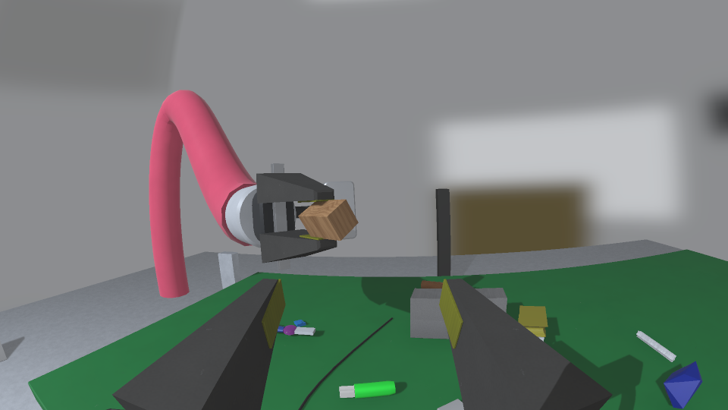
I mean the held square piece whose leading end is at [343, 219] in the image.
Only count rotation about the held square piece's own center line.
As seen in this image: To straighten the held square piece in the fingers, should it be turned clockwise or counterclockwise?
clockwise

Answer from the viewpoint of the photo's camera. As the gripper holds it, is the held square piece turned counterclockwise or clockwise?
counterclockwise

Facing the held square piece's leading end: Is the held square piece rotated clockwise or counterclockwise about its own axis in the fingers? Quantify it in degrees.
counterclockwise, 32°

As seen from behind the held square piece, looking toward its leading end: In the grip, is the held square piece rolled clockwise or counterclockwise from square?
clockwise
